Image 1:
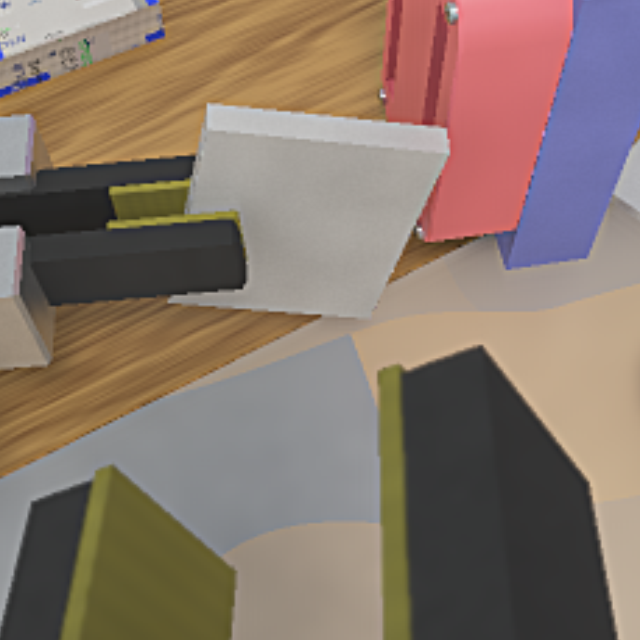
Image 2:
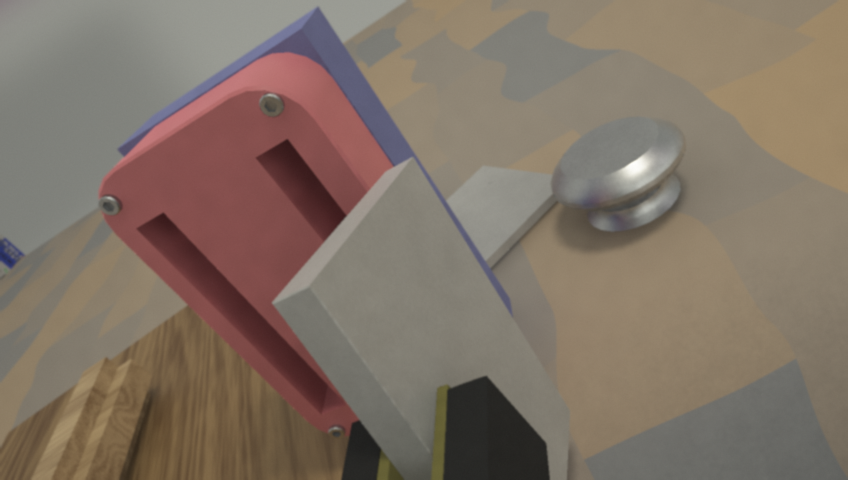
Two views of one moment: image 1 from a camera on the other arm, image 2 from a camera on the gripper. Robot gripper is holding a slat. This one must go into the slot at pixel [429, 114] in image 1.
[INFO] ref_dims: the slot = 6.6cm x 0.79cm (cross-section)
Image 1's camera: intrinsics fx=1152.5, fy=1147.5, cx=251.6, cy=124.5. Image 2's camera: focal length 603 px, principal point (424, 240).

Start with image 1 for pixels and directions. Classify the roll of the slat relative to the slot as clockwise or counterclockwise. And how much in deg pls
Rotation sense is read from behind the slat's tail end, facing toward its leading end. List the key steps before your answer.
Across its leading end, its midline runs from (403, 219) to (406, 244)
Matched to the slot, that would run from (403, 219) to (405, 244)
So it's rolled about 2° counterclockwise
Final answer: counterclockwise, 2°
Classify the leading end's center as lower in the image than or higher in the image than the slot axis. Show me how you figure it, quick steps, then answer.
Leading end at (404, 232), slot at (429, 114)
Gap along the axis ≈ 9.3 mm
Pushed straight in, it lands at (446, 226)
Its miss has a component of 113.1 px down in the image
Scale that way ≈ 4.58 px/mm
Offset = 113.1 / 4.58 = 24.7 mm
Final answer: lower
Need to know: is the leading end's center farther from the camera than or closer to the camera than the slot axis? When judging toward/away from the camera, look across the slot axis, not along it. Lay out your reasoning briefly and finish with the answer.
Image 1: leading end at (404, 232), slot at (429, 114)
Image 2: leading end at (483, 297), slot at (366, 269)
Let g be the gap along the axis, d the offset away from image 1's camera, and s the offset downward in image 1
s ≈ 24.7 mm
In image 1 it looks 8.7 mm out along the axis: 0.98 g + 0.2 d - 0.01 s = 8.7
In image 2 it looks 2.0 mm out along the axis: 0.59 g + 0.8 d - 0.12 s = 2.0
Solving: g = 9.3 mm, d = -0.6 mm
Final answer: closer
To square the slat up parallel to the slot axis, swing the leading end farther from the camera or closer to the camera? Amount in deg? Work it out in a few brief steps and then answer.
If it were straight, the slat would be seen about 80° from end-on
It's seen about 75° from end-on
Its tail end leans 80 - 75 = 5° closer to the camera, so its leading end points farther from the camera
Final answer: closer, 5°
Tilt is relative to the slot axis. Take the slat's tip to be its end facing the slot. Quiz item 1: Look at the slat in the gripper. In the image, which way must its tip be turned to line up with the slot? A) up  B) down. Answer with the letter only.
A
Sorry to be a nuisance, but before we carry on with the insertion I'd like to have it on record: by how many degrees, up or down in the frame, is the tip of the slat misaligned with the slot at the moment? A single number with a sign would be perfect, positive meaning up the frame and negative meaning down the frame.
-13°
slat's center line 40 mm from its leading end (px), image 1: (221, 215)
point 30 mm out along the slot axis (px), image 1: (293, 133)
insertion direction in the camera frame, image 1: [0.99, -0.14, 0.05]
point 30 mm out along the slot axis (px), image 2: (350, 369)
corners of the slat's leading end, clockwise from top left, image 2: (386, 171), (413, 156), (570, 410), (543, 417)
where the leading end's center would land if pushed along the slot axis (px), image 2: (480, 270)
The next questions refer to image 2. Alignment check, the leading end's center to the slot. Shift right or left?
left
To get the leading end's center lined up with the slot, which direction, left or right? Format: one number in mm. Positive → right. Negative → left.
-24.7
